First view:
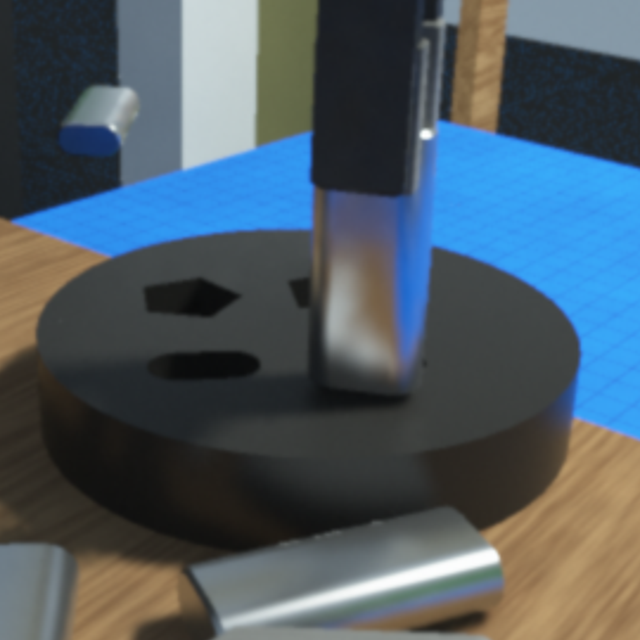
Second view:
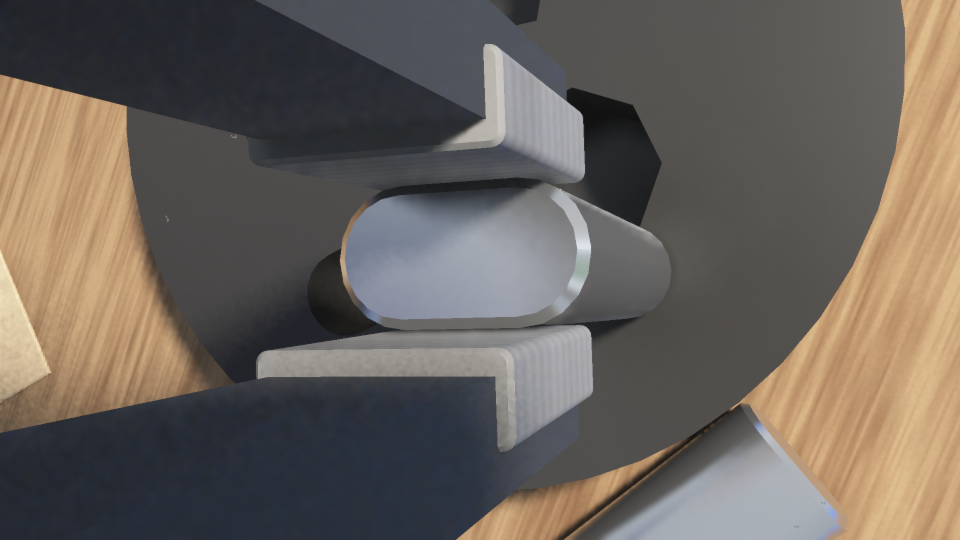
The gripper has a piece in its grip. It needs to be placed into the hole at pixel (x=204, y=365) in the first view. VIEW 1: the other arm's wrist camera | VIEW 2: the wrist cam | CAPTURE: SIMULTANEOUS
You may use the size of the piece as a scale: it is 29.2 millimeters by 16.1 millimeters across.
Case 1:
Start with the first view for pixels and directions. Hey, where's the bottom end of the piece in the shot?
[364, 381]
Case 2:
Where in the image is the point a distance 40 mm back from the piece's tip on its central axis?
[371, 230]
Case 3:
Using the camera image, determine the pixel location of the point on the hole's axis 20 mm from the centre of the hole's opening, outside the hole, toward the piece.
[204, 294]
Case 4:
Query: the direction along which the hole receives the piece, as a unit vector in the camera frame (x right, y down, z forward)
[-0.04, 0.91, 0.40]
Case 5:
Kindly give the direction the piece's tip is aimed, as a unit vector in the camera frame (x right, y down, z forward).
[-0.03, 0.93, 0.37]
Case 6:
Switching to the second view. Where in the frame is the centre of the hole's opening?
[373, 278]
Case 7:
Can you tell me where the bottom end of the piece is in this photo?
[588, 273]
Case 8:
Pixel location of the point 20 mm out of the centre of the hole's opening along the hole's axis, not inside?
[324, 279]
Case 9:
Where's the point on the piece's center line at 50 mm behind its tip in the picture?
[501, 261]
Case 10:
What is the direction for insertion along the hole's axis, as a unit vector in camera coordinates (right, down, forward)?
[0.31, 0.00, 0.95]
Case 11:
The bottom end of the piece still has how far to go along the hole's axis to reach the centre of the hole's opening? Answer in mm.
2.0 mm
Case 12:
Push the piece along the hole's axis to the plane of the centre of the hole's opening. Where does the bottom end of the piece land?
[590, 273]
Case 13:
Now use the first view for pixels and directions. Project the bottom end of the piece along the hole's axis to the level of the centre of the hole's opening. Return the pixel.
[363, 389]
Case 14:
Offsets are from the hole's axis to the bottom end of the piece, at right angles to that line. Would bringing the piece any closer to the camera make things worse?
Yes
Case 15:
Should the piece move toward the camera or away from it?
away
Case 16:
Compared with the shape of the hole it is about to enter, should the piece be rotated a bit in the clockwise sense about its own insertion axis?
No
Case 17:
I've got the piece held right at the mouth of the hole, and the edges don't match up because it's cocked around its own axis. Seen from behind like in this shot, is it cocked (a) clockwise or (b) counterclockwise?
a
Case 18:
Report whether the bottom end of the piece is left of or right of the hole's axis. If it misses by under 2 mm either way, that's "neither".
right
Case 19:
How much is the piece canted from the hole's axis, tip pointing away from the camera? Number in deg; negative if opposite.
-2
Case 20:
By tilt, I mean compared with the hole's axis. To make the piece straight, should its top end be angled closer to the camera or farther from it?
It should be angled closer to the camera.
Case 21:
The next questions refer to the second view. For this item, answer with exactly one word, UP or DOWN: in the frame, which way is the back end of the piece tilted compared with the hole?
UP
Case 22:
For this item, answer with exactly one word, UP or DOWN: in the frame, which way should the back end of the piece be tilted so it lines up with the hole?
DOWN
